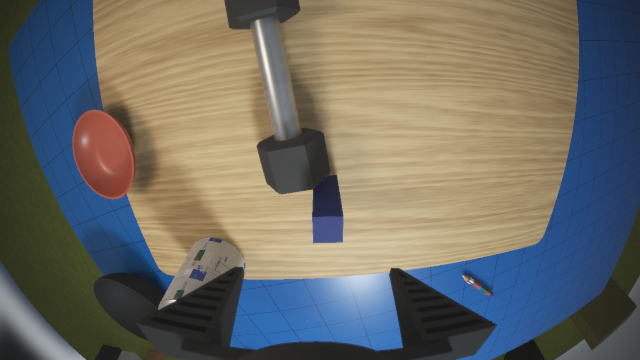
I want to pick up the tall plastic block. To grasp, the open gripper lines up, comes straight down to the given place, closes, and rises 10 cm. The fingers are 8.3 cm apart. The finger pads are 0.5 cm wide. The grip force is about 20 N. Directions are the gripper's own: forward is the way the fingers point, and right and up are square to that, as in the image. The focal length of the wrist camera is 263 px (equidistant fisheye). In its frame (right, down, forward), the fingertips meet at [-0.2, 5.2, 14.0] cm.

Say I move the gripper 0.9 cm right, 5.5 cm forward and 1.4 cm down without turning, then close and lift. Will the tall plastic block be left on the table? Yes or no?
Yes

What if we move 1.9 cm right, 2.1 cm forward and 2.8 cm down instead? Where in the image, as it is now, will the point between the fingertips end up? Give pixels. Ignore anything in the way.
[345, 281]

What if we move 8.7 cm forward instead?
[317, 199]
